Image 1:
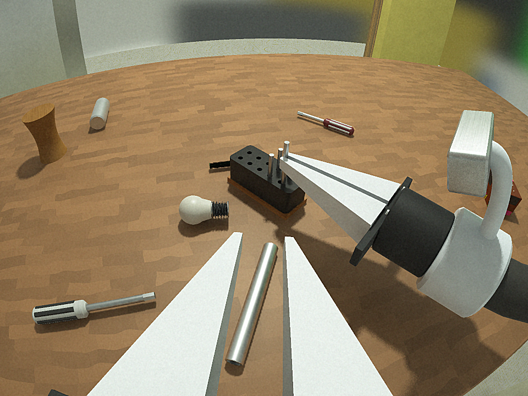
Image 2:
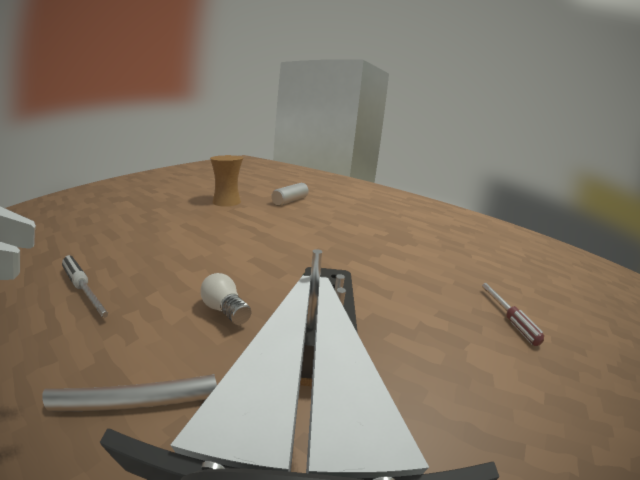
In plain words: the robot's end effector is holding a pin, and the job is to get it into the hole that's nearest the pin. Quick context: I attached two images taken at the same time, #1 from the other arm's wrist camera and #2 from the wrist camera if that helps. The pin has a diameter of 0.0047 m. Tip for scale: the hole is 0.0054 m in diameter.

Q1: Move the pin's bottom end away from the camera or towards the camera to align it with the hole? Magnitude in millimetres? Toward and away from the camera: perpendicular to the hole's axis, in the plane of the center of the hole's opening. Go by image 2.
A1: Away, 3.5 mm
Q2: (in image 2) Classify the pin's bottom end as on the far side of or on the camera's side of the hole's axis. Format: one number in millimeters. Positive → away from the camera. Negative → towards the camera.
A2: -3.5
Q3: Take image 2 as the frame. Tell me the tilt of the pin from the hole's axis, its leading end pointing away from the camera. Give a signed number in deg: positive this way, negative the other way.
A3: -2
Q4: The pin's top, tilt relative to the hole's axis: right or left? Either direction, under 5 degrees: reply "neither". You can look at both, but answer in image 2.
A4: neither
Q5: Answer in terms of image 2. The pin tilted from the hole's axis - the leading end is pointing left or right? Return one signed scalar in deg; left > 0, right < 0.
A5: -1
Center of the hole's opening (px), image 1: (280, 182)
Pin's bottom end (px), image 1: (283, 182)
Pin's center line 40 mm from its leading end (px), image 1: (286, 148)
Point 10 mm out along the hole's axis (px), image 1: (281, 174)
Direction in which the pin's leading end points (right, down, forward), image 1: [-0.04, 0.73, 0.69]
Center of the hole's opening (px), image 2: (311, 324)
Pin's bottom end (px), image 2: (311, 326)
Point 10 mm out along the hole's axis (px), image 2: (312, 310)
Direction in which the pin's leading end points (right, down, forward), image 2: [-0.08, 0.92, 0.39]
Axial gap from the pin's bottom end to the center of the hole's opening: 1.7 mm
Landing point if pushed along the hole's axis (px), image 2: (310, 328)
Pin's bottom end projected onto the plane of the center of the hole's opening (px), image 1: (283, 183)
